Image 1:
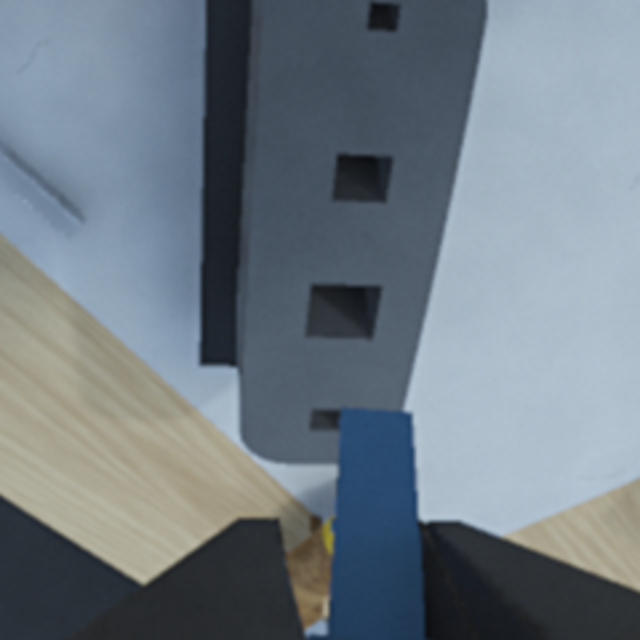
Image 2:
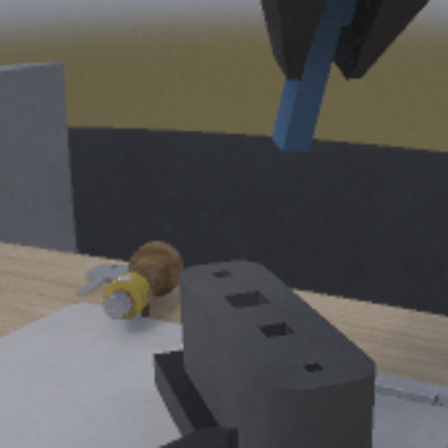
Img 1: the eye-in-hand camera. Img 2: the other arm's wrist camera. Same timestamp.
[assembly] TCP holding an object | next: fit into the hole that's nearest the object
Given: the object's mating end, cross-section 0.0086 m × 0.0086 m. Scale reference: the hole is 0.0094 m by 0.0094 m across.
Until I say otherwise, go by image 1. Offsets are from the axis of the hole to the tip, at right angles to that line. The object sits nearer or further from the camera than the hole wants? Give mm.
Nearer, 1.1 mm.

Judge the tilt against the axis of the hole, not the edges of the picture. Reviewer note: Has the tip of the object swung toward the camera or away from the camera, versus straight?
The tip has swung 16° away from the camera.

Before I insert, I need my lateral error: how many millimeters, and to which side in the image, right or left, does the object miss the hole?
4.3 mm, left

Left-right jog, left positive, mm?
-4.3 mm

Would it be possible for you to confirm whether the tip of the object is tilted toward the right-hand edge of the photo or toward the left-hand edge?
It is tilted toward the right-hand edge.
